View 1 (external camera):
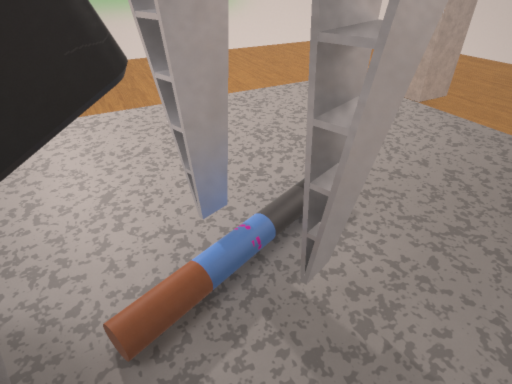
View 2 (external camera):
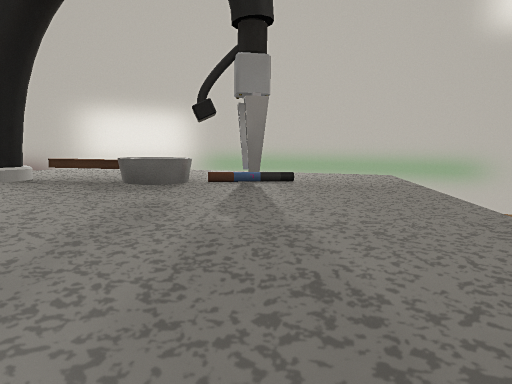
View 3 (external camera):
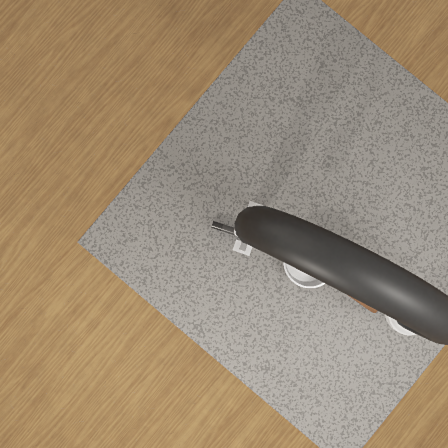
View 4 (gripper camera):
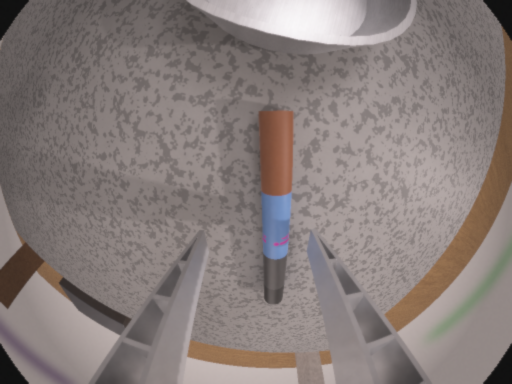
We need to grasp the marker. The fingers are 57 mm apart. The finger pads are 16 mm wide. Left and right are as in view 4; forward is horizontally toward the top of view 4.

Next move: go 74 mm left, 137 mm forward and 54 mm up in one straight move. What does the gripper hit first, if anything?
Nothing
